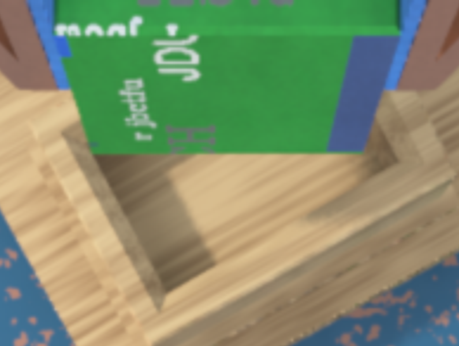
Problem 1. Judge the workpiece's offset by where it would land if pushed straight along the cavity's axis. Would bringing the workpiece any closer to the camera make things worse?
No
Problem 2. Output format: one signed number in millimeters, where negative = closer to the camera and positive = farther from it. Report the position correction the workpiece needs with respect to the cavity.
-2
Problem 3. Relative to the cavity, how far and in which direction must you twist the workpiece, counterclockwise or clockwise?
Twist it 29° counterclockwise.
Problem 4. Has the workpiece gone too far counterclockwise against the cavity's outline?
No
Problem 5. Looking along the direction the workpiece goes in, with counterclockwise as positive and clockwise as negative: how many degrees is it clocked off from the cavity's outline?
-29°
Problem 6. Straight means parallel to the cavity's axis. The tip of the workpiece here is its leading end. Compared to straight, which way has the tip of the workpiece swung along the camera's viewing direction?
Toward the camera
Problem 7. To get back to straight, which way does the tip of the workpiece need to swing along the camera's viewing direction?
Away from the camera
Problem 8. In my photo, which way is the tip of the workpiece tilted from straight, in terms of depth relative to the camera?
Toward the camera
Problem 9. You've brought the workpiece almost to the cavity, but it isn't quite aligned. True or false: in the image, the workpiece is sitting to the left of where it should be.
True
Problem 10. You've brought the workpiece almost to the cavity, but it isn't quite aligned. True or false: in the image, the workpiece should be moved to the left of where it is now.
False
